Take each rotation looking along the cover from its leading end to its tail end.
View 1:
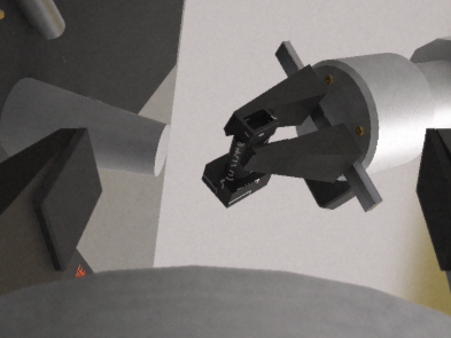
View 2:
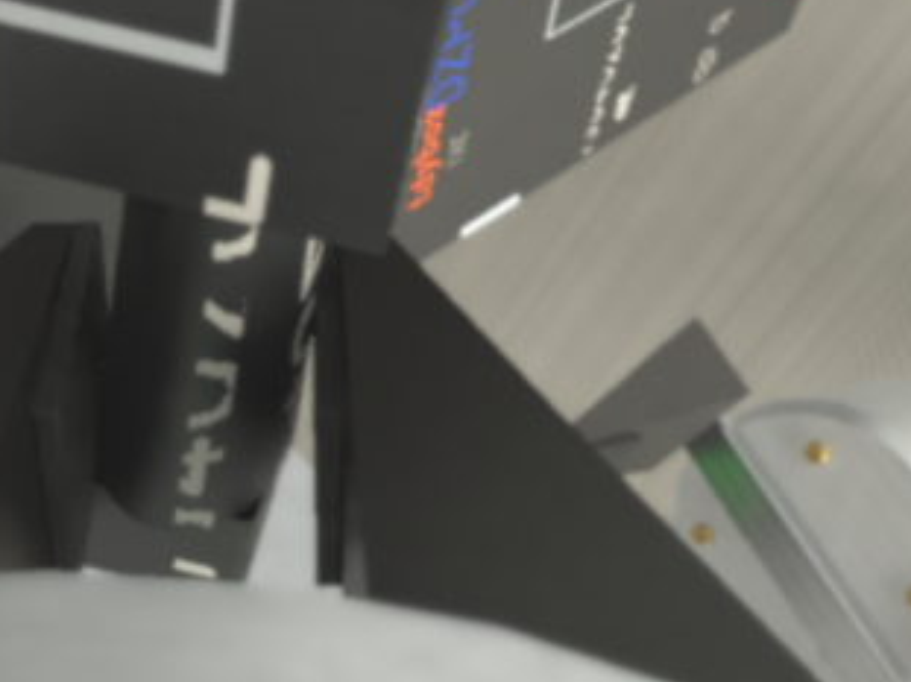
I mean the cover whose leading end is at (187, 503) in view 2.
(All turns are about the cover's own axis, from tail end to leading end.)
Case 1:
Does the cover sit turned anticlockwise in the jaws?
yes

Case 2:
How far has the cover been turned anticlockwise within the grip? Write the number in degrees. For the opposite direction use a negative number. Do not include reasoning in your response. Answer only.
11.9

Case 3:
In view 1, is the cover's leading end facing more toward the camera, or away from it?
toward

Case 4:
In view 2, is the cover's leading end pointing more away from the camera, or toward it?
away
